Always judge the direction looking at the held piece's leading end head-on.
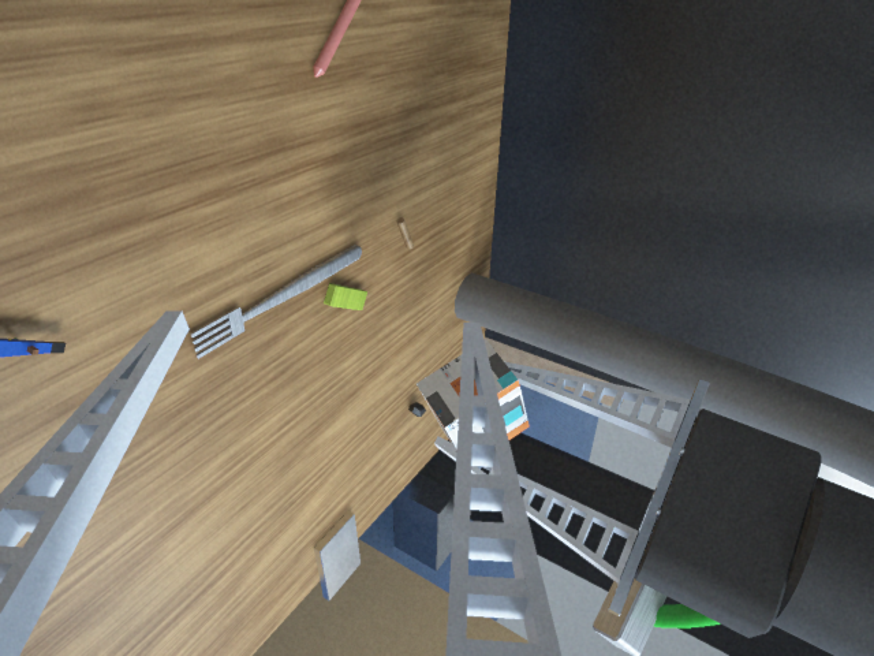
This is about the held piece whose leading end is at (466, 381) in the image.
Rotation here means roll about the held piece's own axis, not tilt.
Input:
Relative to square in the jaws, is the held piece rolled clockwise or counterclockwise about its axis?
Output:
Clockwise
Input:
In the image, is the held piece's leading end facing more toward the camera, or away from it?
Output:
Toward
